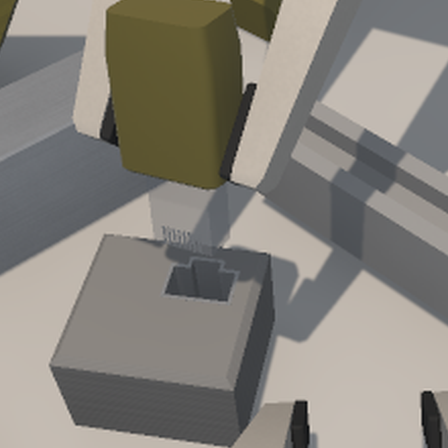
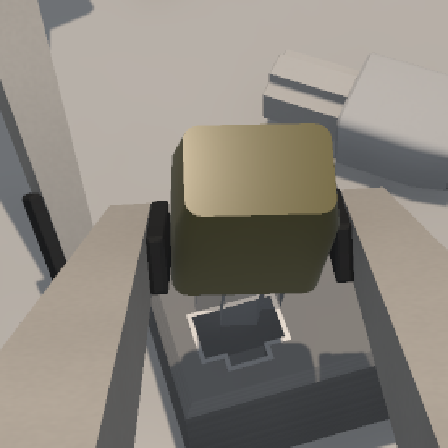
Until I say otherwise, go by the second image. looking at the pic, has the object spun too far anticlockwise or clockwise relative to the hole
clockwise

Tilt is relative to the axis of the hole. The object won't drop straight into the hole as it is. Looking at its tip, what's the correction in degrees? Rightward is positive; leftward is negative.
+4°

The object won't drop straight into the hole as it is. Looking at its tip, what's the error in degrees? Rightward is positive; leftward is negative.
-4°

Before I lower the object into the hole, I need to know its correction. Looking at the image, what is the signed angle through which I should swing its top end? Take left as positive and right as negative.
4°

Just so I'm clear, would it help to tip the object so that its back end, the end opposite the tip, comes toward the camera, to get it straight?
No

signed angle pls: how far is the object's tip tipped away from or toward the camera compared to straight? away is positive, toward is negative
+12°

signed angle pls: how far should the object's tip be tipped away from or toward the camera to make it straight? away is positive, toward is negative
-12°
